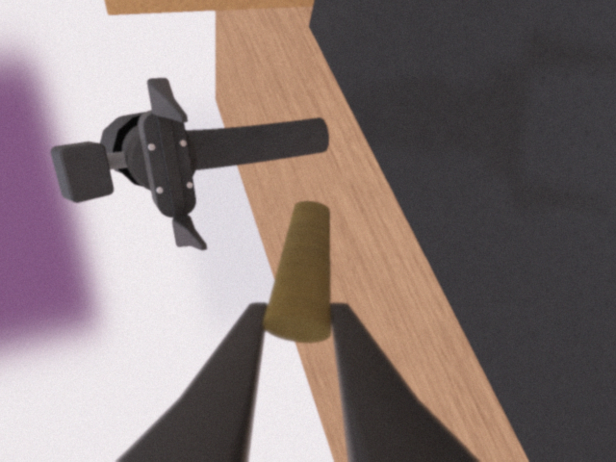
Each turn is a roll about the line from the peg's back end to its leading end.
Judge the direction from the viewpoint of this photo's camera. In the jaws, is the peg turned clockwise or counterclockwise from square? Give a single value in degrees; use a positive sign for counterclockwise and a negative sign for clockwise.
-7

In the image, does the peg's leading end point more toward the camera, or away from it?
Away

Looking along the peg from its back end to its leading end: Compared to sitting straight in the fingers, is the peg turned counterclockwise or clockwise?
Clockwise
